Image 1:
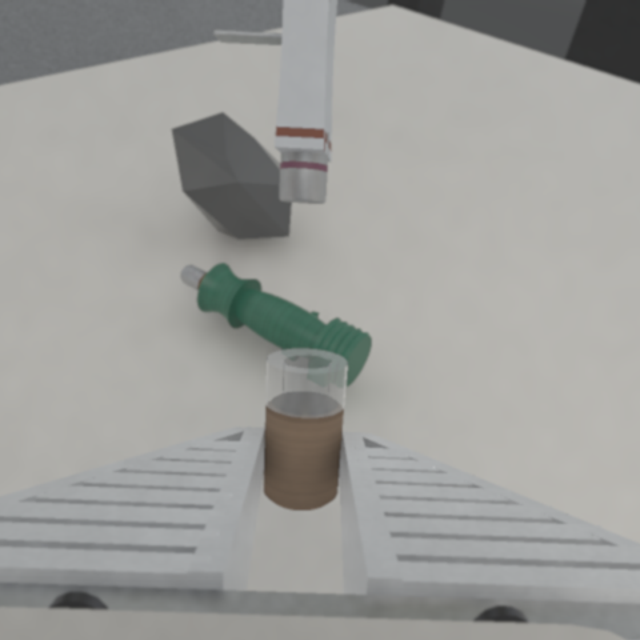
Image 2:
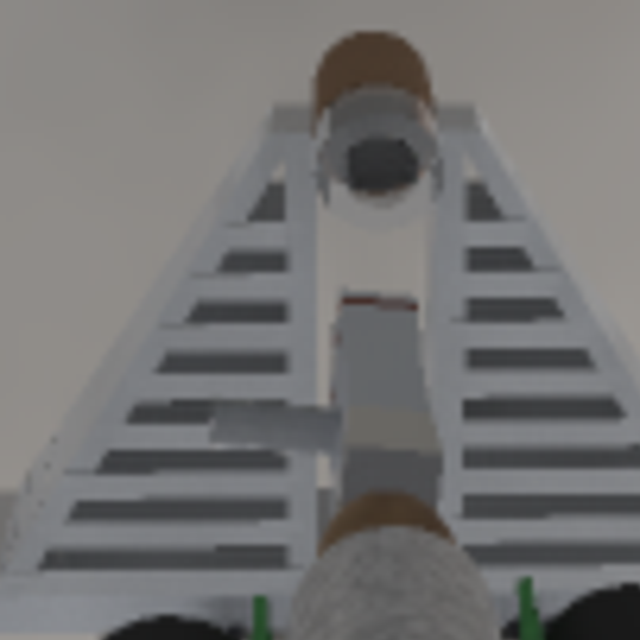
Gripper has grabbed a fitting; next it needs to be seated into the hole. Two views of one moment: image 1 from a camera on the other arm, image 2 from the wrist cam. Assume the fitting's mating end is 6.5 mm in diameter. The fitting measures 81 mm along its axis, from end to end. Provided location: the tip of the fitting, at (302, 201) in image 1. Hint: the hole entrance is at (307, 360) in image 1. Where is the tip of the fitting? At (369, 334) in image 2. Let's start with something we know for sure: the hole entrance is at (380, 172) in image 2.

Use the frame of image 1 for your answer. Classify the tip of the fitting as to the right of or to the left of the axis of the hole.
Left
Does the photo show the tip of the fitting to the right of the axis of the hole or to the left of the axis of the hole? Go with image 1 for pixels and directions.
Left
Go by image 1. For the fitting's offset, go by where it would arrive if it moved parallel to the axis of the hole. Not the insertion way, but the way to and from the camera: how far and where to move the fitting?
4 mm farther from the camera
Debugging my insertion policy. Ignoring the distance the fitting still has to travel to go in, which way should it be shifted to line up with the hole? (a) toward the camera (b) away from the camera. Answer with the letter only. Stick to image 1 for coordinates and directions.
b
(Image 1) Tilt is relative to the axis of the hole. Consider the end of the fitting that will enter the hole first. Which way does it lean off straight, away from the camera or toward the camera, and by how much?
Toward the camera, 9°
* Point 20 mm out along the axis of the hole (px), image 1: (314, 230)
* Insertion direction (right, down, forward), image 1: [-0.07, 0.93, 0.36]
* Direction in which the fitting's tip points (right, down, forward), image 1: [-0.06, 0.98, 0.21]
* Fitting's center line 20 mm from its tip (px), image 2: (377, 434)
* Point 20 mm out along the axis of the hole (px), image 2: (388, 269)
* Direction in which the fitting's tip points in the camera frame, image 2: [-0.01, -0.15, 0.99]
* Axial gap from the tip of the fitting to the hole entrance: 24 mm
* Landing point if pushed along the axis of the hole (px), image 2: (361, 208)
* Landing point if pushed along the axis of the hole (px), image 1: (295, 367)
